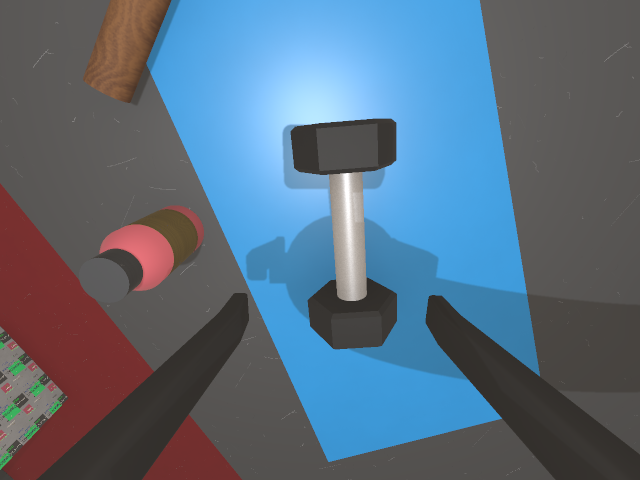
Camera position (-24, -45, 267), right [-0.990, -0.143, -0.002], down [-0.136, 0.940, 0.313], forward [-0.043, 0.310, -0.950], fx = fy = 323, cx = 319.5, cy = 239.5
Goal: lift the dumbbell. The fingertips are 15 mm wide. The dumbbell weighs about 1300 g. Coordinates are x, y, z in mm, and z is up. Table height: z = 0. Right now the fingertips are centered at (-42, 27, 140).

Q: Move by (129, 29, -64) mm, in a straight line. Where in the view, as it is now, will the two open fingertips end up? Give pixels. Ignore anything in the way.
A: (65, 270) and (188, 272)

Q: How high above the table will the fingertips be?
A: 76 mm

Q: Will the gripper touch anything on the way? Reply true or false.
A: true

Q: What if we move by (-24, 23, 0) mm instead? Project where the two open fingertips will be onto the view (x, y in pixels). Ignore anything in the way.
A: (295, 357) and (464, 359)

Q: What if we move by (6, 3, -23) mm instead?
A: (245, 288) and (400, 289)

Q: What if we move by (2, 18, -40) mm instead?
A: (257, 297) and (393, 299)

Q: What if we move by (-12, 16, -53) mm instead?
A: (283, 288) and (411, 290)
